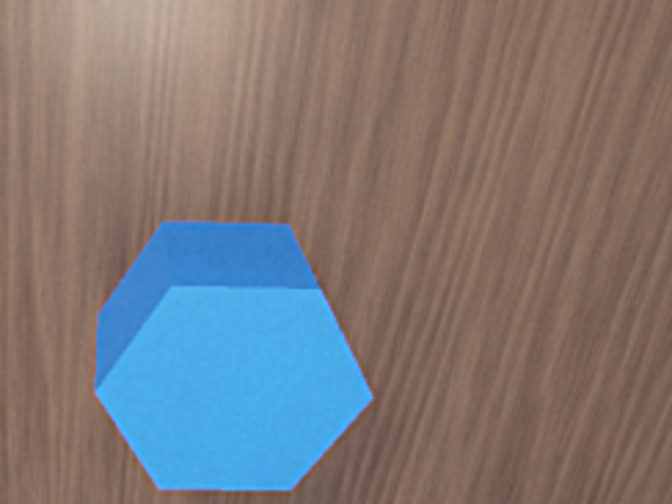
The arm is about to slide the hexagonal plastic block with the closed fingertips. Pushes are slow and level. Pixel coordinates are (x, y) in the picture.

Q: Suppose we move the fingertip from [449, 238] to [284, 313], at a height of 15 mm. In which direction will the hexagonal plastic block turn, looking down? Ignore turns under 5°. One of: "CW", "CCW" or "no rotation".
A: no rotation

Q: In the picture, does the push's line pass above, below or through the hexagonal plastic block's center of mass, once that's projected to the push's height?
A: Through it

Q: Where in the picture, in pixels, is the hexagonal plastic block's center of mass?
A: [225, 353]
